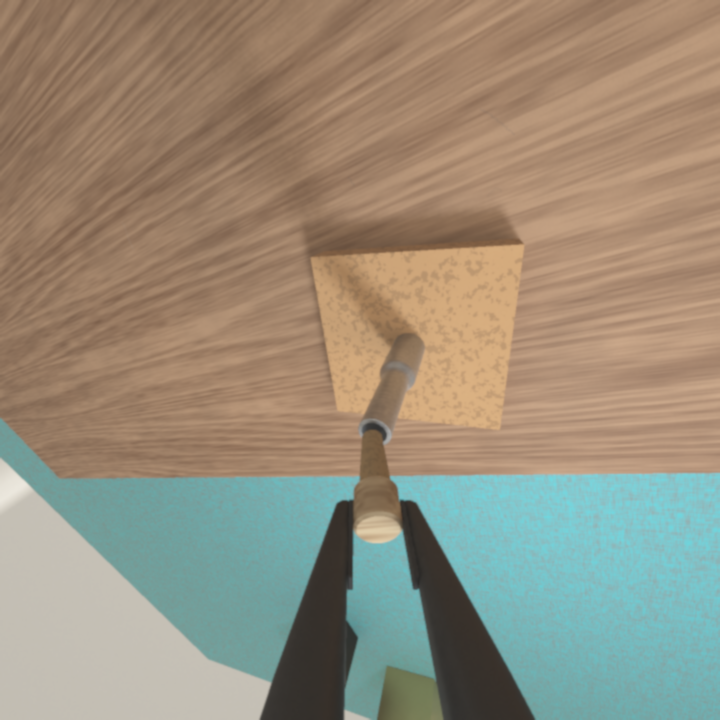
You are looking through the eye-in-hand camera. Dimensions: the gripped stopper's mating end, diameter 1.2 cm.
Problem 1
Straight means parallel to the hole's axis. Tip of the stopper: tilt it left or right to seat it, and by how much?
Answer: Right by 18°
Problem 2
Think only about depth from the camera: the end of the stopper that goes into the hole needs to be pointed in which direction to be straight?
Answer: Toward the camera
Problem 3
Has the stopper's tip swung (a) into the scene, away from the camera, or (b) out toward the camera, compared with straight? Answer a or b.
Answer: a
